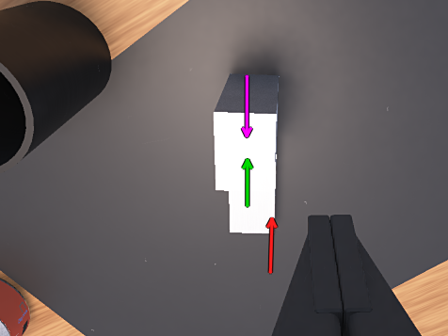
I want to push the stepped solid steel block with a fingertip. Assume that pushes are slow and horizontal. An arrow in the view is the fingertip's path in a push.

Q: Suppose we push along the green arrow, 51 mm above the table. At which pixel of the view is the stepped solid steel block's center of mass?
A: [250, 143]

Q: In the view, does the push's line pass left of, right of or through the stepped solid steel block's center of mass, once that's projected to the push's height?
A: Through it

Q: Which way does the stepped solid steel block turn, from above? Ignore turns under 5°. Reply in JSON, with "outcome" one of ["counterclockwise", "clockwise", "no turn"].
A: {"outcome": "no turn"}
